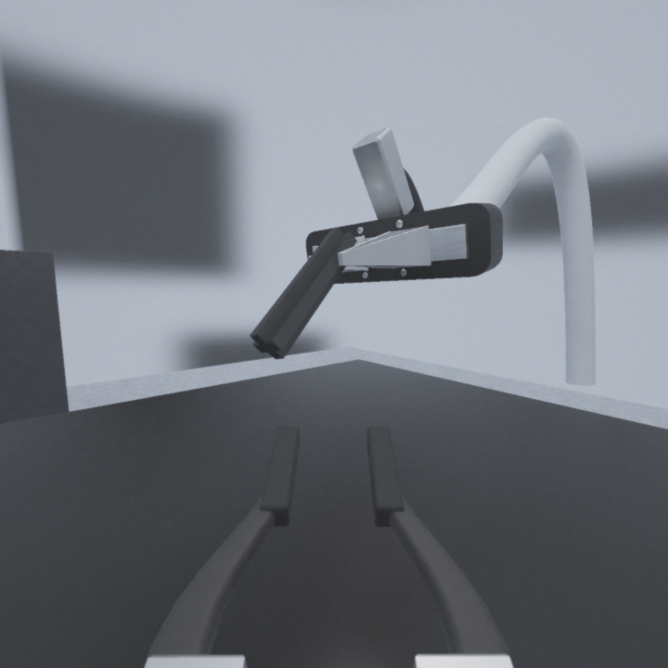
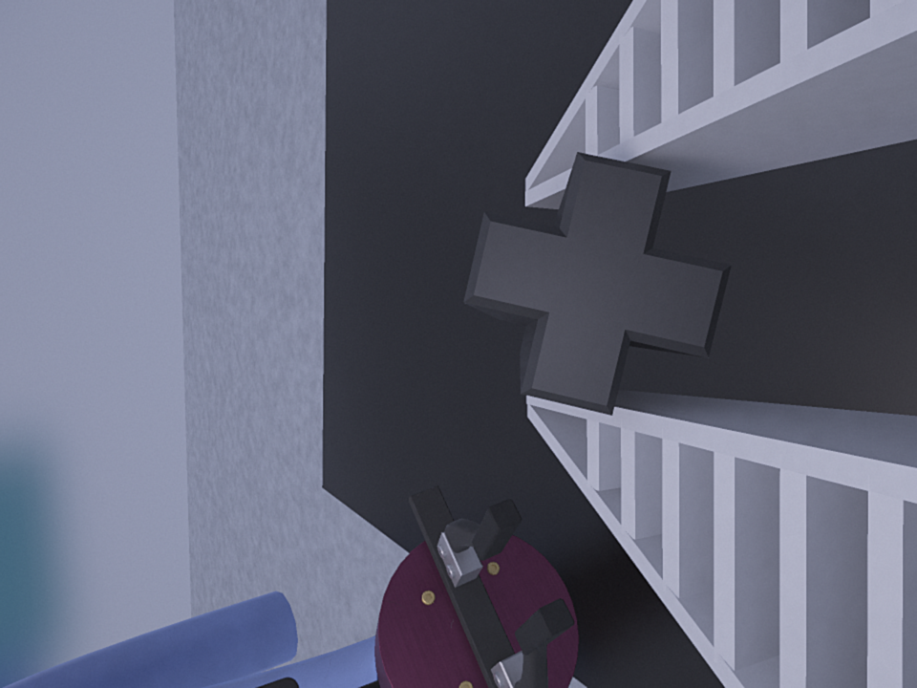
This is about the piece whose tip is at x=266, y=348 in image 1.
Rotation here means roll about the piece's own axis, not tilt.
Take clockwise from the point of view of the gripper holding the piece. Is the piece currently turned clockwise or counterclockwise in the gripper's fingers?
clockwise

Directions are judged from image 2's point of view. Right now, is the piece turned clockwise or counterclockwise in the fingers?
clockwise

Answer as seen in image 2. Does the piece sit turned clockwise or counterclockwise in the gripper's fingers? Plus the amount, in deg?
clockwise, 13°

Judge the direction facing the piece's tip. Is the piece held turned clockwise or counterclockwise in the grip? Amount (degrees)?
counterclockwise, 13°
